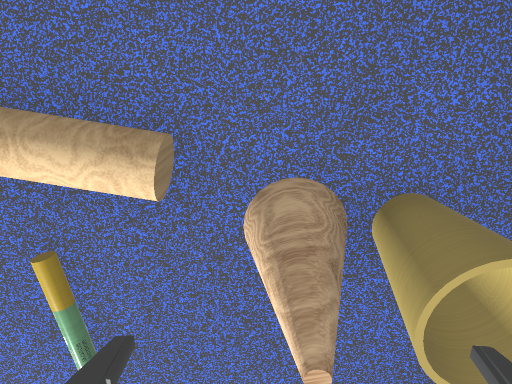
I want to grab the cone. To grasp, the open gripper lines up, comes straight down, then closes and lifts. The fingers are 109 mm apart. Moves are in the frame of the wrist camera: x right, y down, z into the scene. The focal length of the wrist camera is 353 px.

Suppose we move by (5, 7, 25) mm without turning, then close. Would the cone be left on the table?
No.

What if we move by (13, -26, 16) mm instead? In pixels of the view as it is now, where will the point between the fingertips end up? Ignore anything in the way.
(329, 256)

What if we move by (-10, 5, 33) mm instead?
(266, 324)
